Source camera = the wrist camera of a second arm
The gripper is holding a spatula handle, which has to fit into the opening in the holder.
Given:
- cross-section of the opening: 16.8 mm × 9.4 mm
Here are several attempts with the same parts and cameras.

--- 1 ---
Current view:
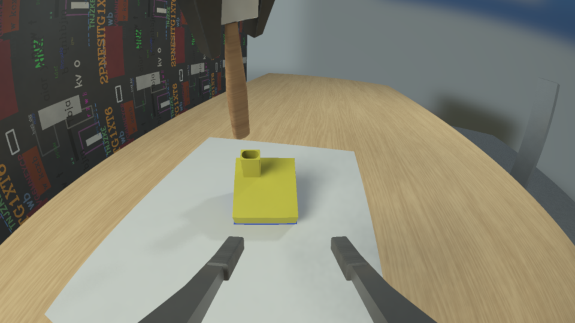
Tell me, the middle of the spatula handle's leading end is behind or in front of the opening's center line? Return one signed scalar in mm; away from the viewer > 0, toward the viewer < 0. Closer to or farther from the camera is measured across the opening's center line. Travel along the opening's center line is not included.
3
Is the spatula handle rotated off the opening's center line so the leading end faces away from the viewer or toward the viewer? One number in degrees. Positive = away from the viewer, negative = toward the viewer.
2.2
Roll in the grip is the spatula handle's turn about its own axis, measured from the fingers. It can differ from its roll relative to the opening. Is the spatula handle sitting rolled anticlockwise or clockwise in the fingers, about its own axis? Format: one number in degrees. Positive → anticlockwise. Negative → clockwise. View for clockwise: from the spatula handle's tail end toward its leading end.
-22.8
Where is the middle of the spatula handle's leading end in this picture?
(241, 136)
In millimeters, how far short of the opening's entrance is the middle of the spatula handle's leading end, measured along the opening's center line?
26 mm

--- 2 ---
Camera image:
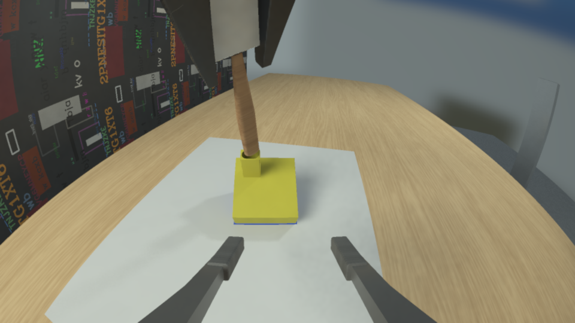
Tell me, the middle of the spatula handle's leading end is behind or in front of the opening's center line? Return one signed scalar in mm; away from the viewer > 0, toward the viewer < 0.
-2
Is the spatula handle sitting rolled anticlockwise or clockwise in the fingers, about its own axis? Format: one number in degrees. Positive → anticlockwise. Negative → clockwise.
0.0
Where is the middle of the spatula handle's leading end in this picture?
(252, 152)
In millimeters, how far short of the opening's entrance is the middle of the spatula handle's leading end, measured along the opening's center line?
5 mm

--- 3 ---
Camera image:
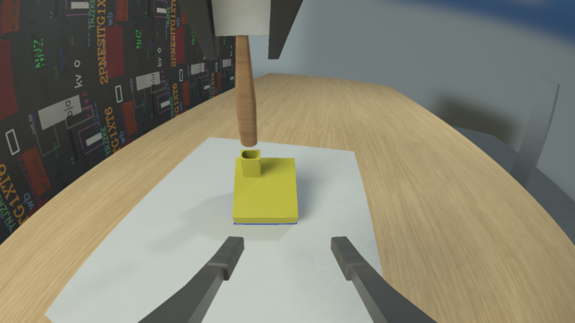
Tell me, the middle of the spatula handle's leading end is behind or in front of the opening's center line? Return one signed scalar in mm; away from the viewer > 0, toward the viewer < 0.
0
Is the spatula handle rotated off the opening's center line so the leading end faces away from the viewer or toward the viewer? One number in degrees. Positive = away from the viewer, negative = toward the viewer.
0.0
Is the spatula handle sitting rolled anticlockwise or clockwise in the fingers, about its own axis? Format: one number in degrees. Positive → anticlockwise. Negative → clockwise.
0.0
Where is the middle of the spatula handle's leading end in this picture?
(249, 144)
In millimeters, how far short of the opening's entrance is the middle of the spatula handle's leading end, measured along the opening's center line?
17 mm

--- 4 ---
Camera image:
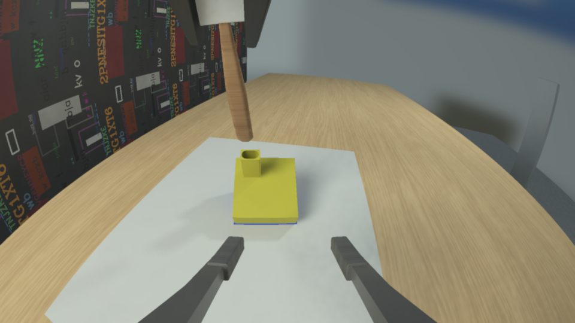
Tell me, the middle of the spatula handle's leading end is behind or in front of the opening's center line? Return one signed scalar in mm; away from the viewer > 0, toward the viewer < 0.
4
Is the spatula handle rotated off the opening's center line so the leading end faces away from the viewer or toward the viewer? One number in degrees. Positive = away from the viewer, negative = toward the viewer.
-5.0
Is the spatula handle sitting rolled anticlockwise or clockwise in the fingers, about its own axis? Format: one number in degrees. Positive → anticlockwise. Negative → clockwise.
6.1
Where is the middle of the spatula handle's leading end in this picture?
(245, 139)
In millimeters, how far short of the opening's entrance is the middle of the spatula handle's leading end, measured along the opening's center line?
20 mm

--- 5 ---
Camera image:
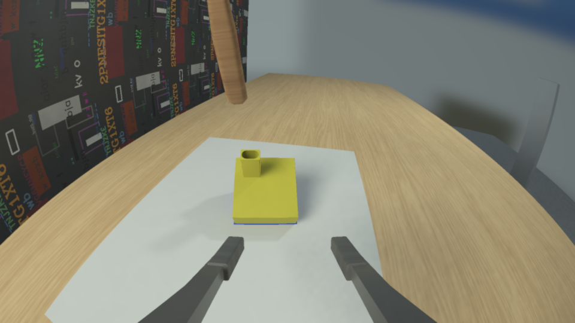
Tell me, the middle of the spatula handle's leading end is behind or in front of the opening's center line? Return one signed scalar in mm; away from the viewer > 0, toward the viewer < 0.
3
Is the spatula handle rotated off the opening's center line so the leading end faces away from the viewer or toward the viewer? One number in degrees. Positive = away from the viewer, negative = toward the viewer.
-4.6
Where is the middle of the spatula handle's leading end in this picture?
(238, 102)
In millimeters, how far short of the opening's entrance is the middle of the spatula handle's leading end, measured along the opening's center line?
70 mm
